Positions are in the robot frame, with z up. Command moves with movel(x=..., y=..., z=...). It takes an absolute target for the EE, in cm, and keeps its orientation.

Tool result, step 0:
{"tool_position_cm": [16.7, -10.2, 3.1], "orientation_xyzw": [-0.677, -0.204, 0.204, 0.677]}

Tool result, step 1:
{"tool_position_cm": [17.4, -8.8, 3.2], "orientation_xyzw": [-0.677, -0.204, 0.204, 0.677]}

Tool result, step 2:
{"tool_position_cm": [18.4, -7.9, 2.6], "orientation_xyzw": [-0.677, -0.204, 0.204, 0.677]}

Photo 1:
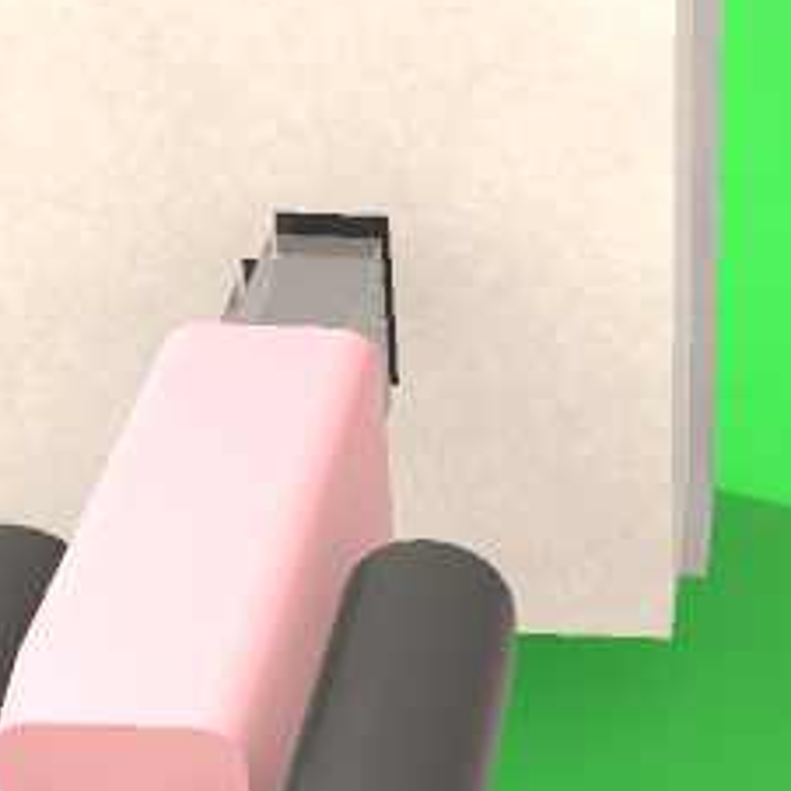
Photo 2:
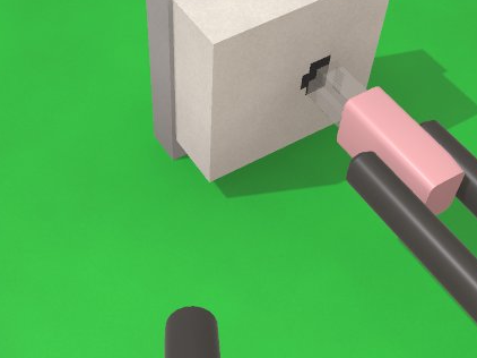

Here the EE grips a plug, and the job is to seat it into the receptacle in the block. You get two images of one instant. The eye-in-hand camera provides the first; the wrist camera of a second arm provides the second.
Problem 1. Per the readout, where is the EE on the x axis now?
18.4
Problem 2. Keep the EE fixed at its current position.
movel(x=18.4, y=-7.9, z=2.6)
